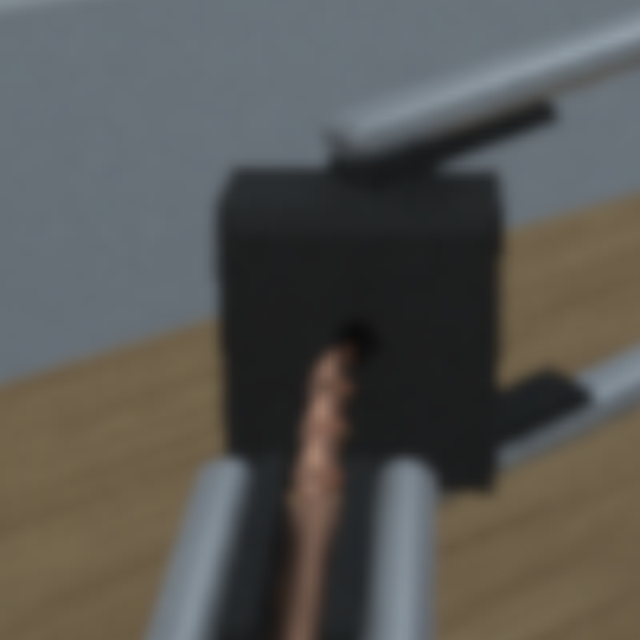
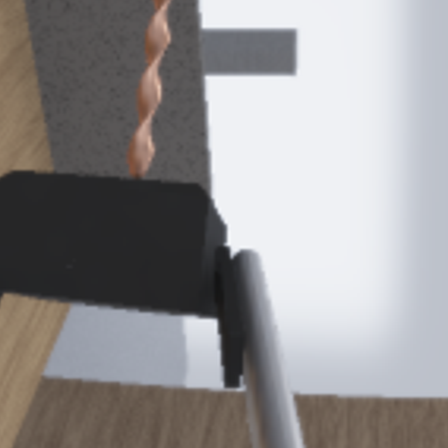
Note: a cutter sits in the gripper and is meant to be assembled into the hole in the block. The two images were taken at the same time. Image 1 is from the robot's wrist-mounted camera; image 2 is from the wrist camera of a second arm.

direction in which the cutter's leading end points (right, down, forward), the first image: [-0.02, -0.40, 0.92]
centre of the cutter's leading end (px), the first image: (336, 361)
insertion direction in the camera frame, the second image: [-0.11, 0.98, -0.14]
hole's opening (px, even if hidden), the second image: (136, 194)
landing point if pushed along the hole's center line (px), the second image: (134, 196)
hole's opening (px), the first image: (356, 343)

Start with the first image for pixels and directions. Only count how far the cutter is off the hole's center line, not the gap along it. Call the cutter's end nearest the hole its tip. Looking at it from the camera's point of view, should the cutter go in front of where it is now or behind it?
front

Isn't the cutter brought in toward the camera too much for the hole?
No
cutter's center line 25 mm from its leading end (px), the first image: (324, 457)

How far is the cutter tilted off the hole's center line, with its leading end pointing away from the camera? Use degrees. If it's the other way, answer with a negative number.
+1
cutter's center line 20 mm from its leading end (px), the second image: (152, 66)
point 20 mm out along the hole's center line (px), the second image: (150, 82)
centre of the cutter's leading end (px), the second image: (137, 175)
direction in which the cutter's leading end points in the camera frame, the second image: [-0.13, 0.98, -0.12]
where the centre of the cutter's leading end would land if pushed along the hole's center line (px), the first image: (338, 348)
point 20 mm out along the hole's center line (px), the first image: (346, 418)
